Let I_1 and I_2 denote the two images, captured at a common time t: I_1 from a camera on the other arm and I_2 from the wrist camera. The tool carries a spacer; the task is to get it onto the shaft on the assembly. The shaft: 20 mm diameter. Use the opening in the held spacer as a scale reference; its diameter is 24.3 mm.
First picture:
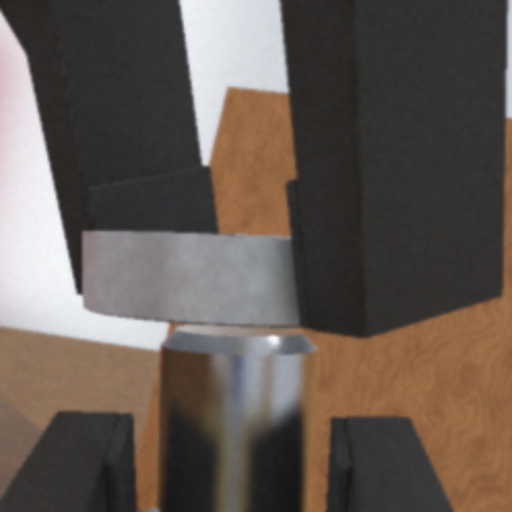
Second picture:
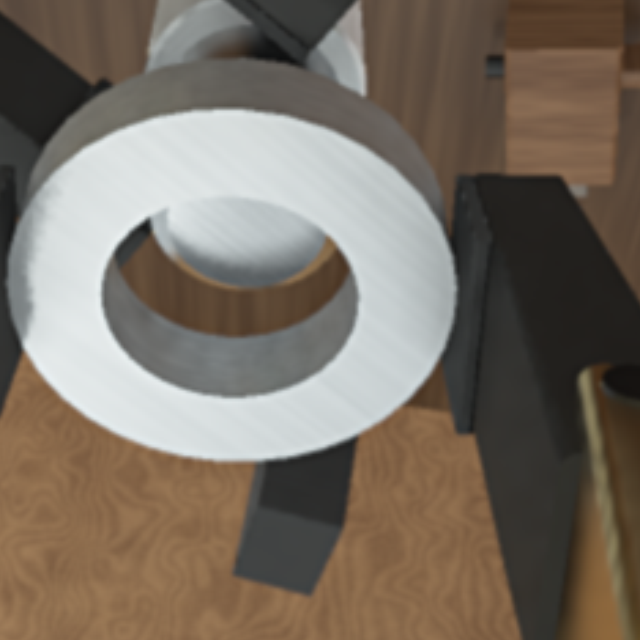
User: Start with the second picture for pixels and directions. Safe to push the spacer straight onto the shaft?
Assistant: Yes. It's lined up and straight, so push it straight on.
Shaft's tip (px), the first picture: (239, 330)
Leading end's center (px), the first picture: (251, 311)
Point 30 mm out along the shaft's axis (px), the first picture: (249, 73)
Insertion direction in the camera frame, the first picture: [-0.03, 0.96, 0.27]
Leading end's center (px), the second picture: (232, 244)
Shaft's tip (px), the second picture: (247, 224)
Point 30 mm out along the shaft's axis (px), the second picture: (236, 438)
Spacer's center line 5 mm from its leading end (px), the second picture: (230, 275)
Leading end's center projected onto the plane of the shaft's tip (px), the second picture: (233, 230)
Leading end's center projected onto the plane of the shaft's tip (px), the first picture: (250, 330)

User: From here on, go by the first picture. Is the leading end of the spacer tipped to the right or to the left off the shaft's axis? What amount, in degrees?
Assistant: 0 deg

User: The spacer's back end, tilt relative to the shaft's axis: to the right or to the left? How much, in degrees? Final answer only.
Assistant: 0 deg
